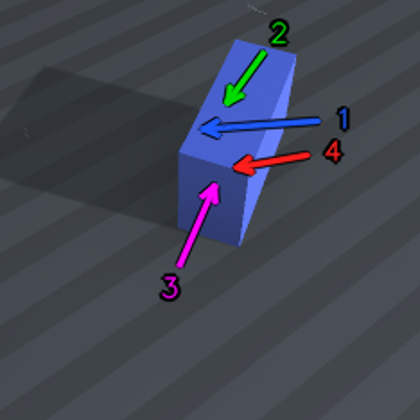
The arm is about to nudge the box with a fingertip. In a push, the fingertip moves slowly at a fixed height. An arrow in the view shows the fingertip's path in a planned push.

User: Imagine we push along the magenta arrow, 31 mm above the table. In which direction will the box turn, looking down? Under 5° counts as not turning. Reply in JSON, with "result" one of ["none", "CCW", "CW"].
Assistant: {"result": "none"}
